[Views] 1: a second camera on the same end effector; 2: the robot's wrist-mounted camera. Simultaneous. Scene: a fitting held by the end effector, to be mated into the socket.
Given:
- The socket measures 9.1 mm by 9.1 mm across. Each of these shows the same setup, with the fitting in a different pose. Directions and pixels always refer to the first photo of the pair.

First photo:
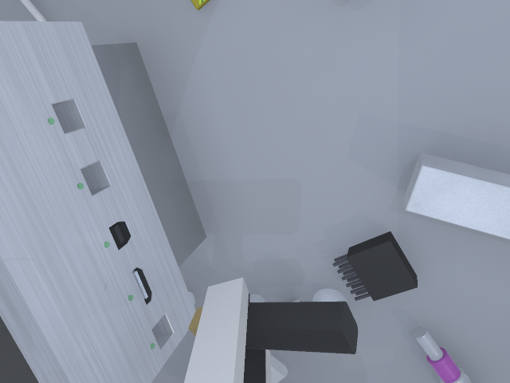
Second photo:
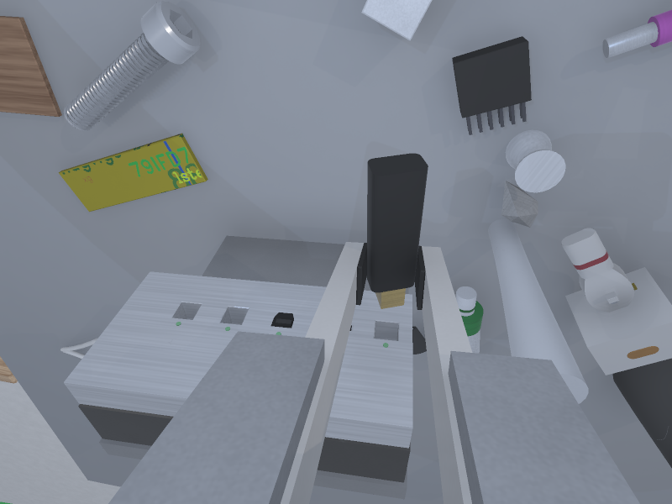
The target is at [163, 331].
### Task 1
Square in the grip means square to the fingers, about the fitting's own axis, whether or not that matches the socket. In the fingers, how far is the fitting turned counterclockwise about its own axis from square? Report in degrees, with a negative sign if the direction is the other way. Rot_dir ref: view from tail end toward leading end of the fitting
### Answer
+19
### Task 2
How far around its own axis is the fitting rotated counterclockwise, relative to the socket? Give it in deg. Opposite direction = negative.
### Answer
+19
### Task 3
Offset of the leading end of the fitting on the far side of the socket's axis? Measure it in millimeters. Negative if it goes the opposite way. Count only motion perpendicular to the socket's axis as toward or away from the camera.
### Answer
+2.7

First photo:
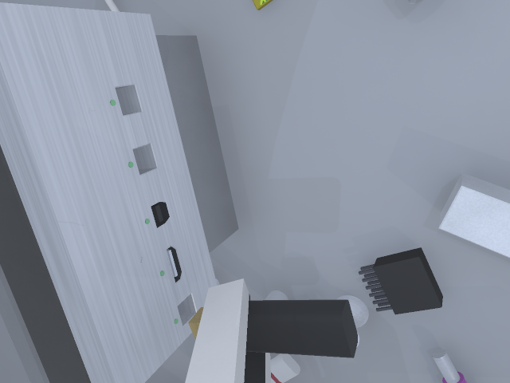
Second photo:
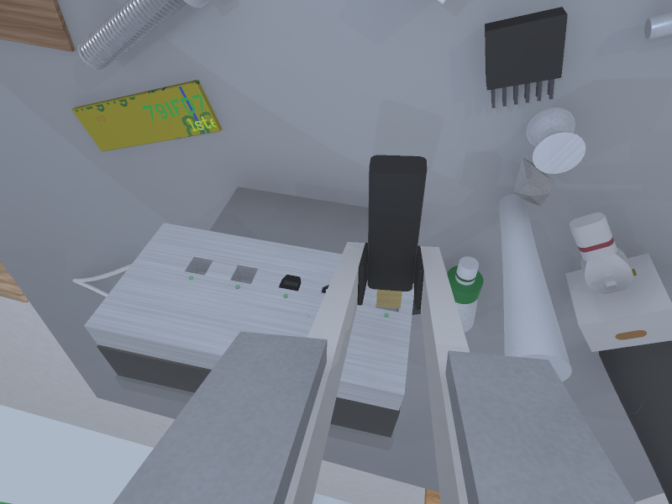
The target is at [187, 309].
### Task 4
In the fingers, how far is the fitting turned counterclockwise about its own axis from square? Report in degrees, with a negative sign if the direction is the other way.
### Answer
0
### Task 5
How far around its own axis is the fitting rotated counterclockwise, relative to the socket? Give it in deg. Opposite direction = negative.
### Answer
+4
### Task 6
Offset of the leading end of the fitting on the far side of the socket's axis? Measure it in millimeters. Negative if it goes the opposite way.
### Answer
-6.3

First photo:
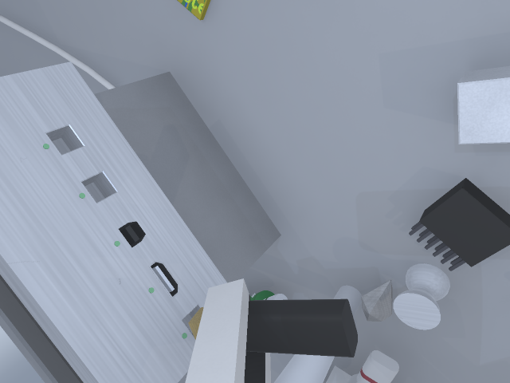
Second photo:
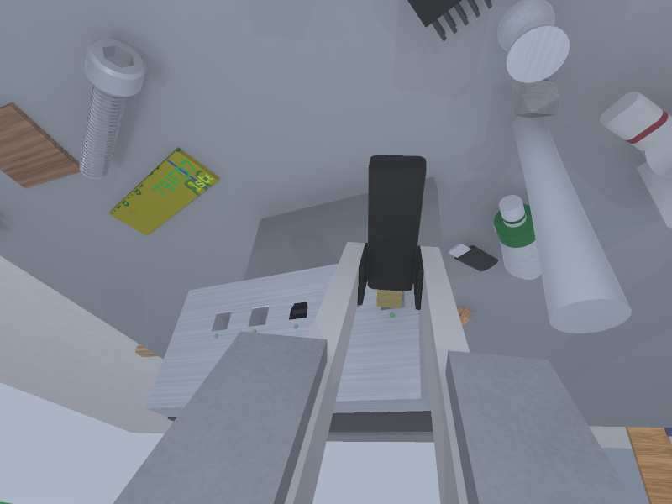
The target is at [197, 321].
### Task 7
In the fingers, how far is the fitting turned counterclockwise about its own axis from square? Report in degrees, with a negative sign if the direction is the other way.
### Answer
0
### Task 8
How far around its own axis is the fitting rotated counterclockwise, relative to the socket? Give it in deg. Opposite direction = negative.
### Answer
0
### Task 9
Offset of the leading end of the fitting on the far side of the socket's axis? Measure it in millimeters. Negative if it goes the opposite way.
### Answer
-2.3

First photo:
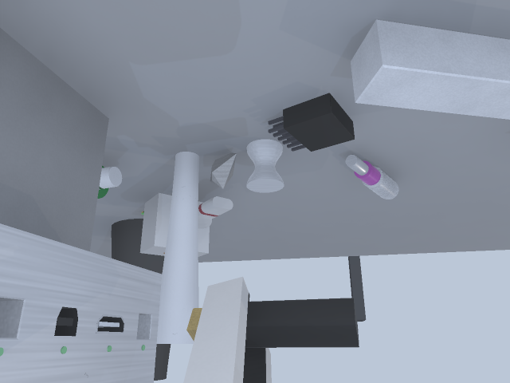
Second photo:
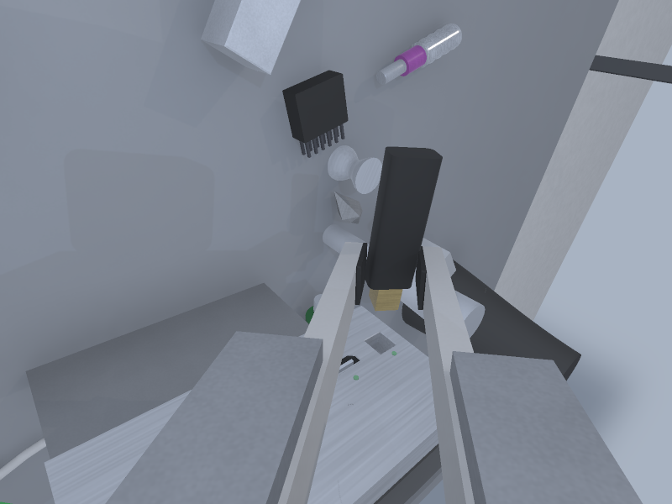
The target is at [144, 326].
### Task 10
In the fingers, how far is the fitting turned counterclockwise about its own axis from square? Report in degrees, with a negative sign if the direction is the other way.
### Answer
+19
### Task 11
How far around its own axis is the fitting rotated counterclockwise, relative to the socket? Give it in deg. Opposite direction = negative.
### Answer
-30
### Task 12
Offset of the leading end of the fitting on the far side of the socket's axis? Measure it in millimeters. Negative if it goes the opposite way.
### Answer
-4.0

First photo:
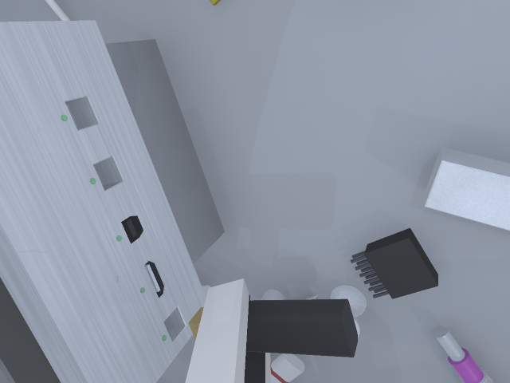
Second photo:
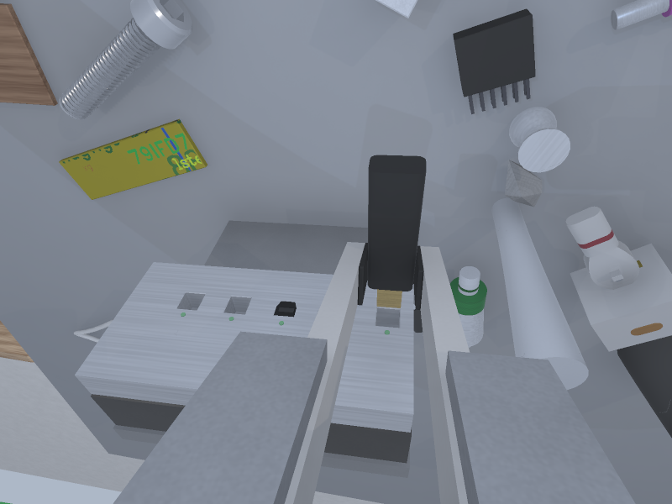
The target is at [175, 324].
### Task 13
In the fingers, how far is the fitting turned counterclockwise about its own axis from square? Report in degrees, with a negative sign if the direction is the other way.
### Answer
0
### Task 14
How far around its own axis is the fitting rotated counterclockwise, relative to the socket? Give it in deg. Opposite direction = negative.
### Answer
0
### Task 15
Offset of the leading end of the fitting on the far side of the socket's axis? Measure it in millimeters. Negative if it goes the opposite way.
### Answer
0.0

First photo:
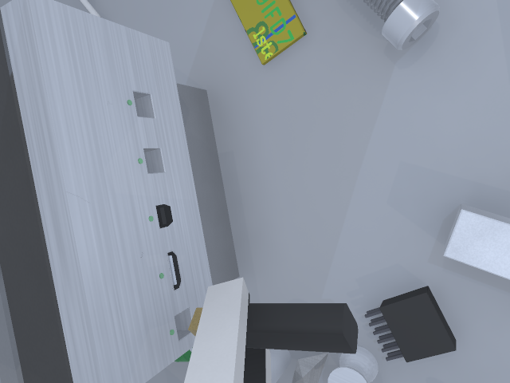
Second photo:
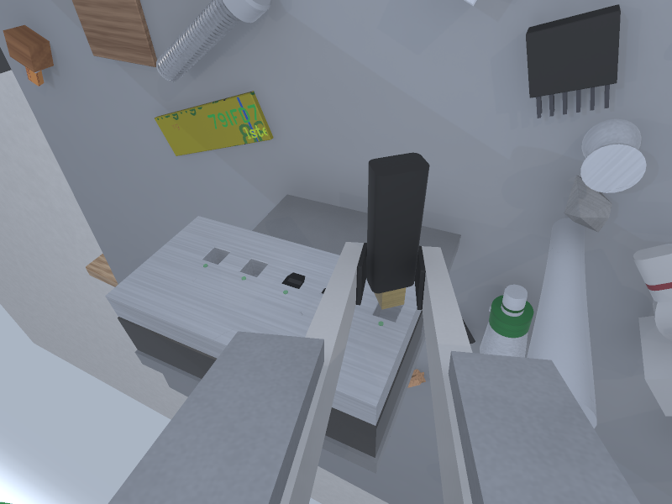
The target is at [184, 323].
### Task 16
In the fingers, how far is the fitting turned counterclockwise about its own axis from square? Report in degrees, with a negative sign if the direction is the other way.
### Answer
+23
